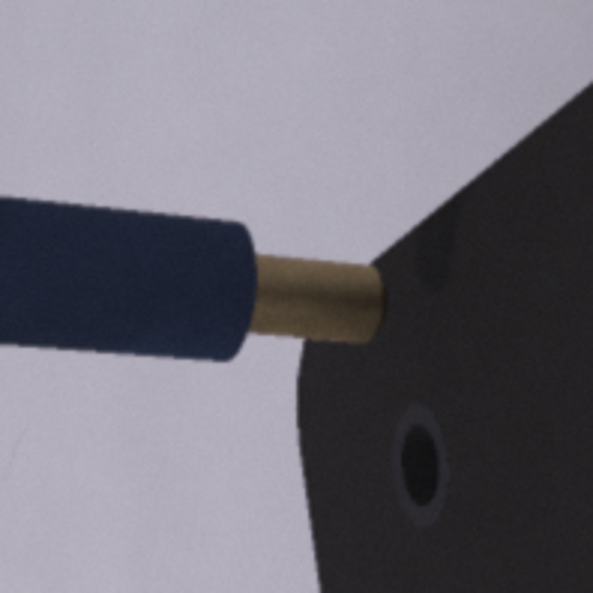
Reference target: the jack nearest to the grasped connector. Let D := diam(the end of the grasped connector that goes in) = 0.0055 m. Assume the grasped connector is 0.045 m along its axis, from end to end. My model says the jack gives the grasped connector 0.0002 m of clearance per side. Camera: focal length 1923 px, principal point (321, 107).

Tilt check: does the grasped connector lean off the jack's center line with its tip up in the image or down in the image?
down
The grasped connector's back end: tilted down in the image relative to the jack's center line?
no
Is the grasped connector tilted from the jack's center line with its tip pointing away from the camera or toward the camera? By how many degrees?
0°
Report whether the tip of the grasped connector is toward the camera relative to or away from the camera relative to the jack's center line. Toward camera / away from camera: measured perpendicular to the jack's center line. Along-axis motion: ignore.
toward
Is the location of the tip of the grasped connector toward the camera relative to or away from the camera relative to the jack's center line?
toward
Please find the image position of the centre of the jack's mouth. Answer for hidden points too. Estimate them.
(420, 465)
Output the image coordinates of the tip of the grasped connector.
(376, 304)
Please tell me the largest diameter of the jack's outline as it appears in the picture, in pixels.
83
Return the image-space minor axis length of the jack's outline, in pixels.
37
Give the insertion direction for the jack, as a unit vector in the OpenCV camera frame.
[0.91, 0.02, 0.41]
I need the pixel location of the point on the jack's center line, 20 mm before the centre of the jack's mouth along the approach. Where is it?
(154, 481)
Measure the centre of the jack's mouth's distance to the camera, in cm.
13.9 cm
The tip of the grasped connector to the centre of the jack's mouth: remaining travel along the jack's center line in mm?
3.9 mm
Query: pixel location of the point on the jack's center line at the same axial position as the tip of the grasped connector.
(371, 468)
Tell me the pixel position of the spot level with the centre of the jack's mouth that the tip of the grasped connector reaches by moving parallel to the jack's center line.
(425, 303)
